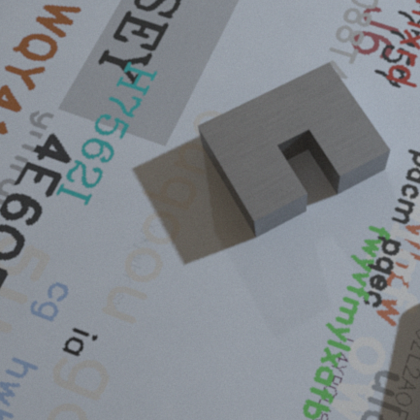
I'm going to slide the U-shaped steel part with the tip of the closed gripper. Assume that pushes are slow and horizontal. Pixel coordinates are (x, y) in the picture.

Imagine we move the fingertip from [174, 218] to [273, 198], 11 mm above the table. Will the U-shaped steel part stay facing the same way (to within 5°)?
No
